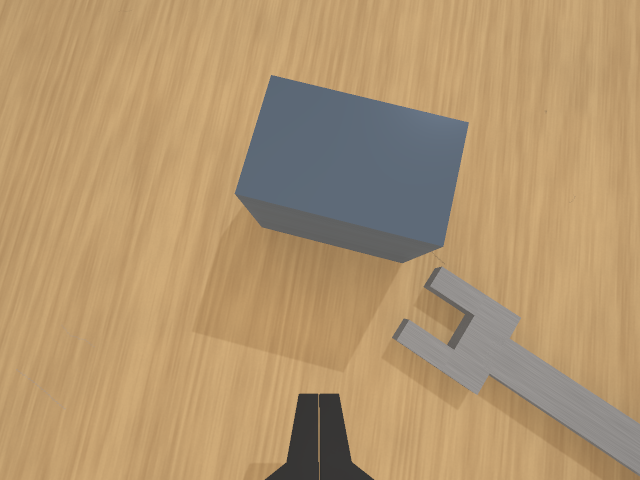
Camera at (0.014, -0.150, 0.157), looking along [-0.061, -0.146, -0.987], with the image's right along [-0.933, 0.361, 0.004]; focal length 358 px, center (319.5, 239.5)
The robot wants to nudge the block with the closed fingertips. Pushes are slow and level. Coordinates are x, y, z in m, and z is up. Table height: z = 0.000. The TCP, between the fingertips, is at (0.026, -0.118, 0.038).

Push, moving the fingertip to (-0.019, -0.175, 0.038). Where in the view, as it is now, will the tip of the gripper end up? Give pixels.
(382, 194)

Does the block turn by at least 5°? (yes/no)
yes
